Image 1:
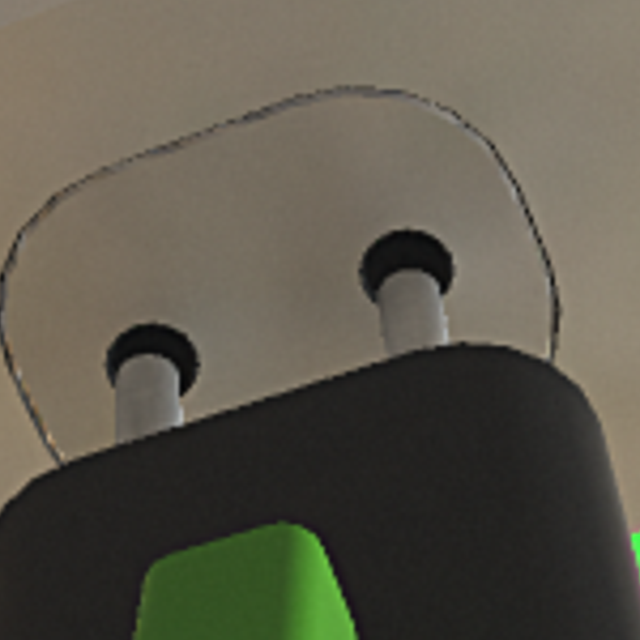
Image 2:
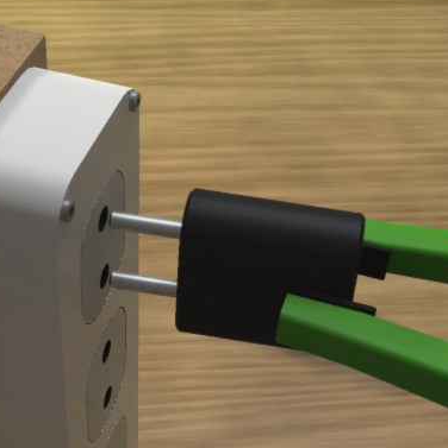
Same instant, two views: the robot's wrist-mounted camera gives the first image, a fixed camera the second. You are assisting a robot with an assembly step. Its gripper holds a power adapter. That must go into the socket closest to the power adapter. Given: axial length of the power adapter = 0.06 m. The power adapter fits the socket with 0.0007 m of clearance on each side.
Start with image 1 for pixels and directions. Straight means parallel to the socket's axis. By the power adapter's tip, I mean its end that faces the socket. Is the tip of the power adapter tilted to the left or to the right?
The tip is tilted to the left.

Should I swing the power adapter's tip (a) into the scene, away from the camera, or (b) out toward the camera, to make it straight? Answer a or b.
a

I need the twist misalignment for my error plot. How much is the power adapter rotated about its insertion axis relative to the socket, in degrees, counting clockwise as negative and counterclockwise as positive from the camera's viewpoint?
-3°

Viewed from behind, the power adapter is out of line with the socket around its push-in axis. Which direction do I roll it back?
Counterclockwise

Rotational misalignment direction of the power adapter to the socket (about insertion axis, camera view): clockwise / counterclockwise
clockwise
